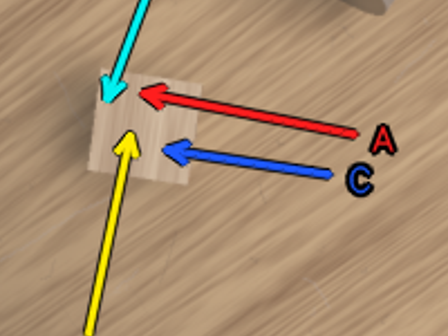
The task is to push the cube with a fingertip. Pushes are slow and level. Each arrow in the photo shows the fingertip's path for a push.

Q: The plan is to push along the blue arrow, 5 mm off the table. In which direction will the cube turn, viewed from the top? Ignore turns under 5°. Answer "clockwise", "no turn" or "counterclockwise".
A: clockwise
